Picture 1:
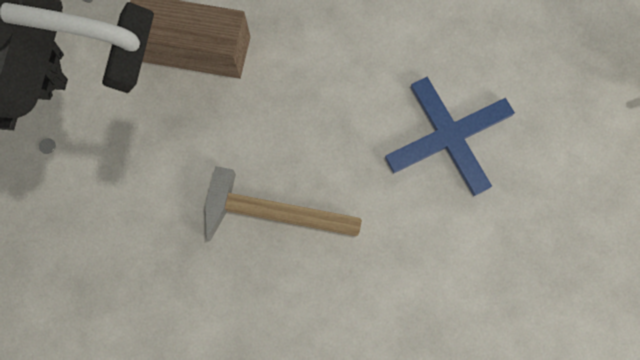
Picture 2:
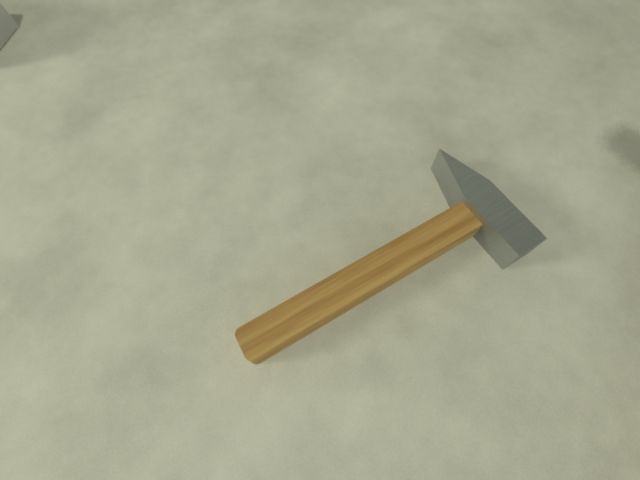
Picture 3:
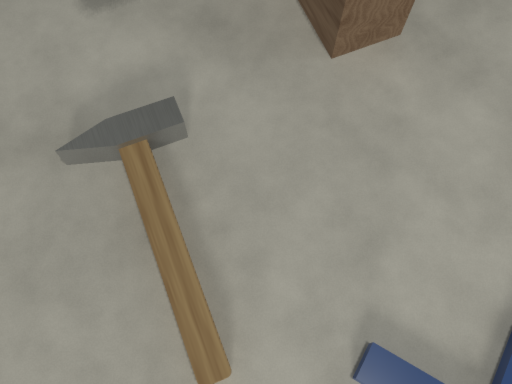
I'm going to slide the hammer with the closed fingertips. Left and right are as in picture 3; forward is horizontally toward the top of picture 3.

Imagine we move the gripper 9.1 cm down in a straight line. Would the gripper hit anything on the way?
No.
